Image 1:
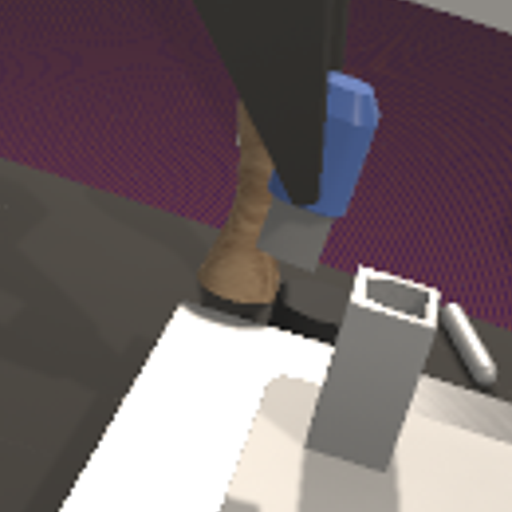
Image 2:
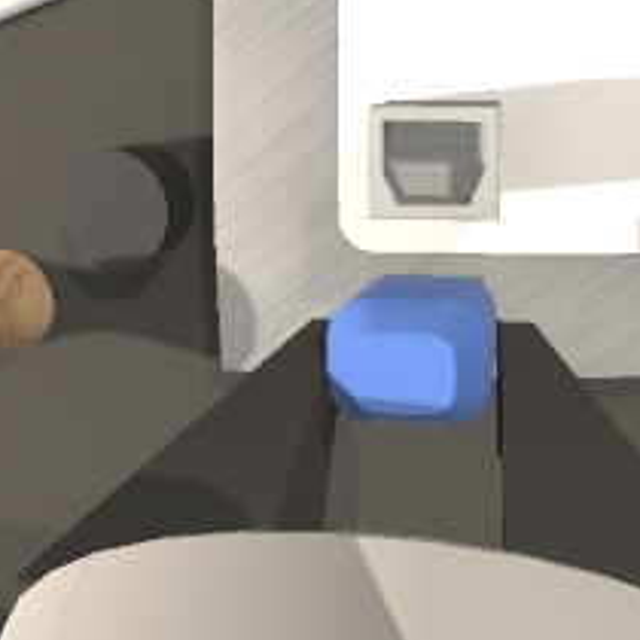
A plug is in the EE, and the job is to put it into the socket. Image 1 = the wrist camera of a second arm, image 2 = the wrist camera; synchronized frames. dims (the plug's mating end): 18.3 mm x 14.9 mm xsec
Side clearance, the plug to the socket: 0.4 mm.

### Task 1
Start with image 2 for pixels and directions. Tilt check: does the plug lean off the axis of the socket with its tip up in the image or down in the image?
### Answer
Down

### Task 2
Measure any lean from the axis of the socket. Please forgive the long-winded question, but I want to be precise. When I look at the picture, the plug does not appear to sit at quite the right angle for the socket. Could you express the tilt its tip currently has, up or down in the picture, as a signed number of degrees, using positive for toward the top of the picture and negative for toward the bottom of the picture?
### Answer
-4°

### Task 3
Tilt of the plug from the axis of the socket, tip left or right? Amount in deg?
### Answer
2° right

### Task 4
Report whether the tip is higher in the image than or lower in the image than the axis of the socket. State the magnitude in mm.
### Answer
27.7 mm lower

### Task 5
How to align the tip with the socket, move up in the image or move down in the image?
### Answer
Up
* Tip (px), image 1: (288, 250)
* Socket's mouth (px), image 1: (396, 295)
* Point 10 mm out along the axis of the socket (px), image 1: (408, 258)
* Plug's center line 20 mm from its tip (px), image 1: (315, 174)
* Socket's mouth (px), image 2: (433, 163)
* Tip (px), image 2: (435, 314)
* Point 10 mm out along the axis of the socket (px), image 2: (429, 168)
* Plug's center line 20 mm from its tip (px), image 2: (422, 338)
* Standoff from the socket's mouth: 3.0 mm
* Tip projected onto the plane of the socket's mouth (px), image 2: (436, 310)
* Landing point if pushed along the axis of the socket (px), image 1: (285, 262)
